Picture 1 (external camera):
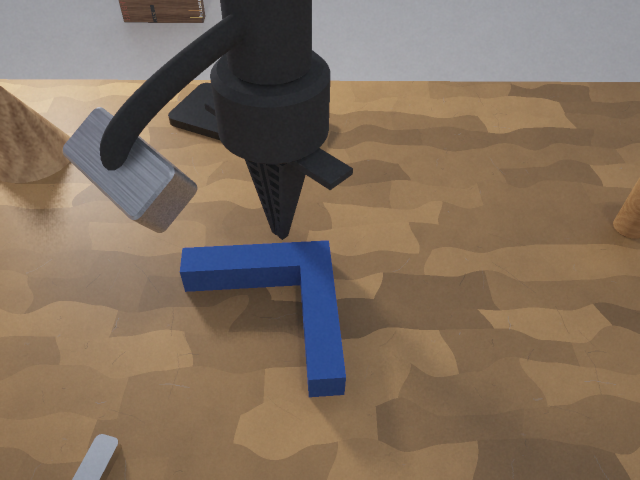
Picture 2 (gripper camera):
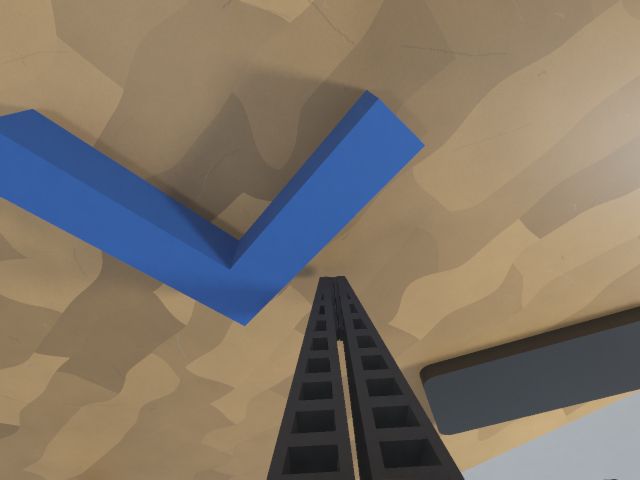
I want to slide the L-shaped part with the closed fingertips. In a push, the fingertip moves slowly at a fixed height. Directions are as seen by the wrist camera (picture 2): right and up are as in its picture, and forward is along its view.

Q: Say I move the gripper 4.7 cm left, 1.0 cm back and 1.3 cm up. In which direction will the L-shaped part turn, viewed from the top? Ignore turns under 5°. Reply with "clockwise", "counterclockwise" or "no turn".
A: clockwise

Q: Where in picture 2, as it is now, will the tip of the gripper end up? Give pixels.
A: (230, 256)

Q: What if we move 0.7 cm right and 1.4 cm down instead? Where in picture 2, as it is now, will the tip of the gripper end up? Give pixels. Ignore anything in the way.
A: (347, 311)
